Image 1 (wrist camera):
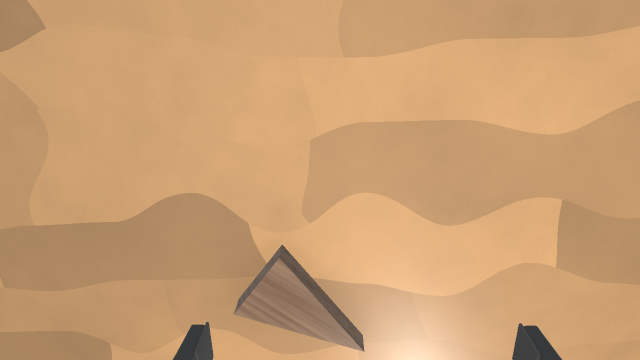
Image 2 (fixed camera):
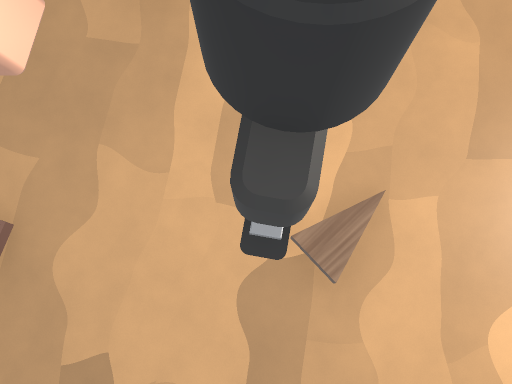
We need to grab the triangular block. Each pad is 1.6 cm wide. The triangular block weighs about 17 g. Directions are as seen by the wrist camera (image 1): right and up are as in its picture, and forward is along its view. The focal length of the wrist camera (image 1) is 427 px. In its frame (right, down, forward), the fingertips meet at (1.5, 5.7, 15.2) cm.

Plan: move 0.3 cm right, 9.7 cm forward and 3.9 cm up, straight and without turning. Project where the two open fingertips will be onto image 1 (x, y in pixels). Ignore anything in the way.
(258, 211) and (443, 210)

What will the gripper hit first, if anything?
The table
